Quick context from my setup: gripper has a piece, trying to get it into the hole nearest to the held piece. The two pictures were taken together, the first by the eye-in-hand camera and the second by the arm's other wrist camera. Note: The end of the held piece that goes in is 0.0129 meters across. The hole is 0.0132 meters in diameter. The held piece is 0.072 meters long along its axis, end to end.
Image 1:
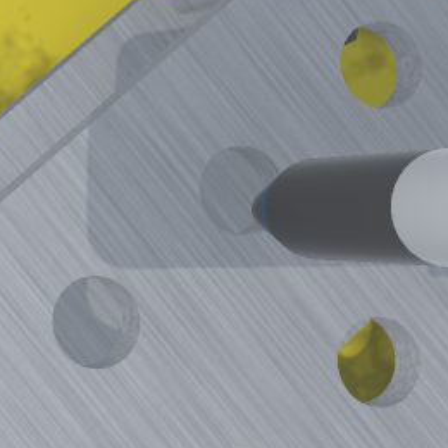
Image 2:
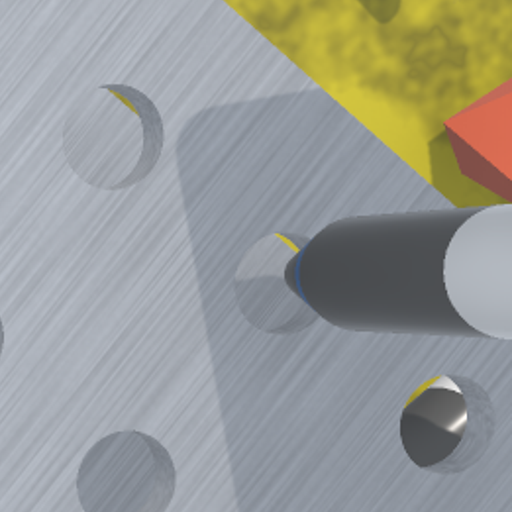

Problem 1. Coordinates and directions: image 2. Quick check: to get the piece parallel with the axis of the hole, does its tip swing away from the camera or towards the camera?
Towards
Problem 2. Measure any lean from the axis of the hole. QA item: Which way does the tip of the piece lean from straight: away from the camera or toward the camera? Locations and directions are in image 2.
The tip leans 3.6° away from the camera.
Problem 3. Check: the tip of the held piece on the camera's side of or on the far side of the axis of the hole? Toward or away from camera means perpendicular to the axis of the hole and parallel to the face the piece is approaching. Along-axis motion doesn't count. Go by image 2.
Camera's side
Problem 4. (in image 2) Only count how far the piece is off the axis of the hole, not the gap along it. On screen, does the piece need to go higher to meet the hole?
No
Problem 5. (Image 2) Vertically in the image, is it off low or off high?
High
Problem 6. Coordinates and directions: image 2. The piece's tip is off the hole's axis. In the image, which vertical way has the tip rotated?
Down
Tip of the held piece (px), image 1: [270, 209]
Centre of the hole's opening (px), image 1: [242, 190]
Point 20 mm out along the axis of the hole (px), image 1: [373, 179]
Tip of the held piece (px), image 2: [306, 274]
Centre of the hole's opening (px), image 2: [283, 283]
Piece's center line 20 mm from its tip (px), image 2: [457, 272]
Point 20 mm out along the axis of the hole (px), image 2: [431, 296]
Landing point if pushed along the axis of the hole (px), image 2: [258, 271]
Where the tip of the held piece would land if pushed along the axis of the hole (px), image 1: [228, 211]
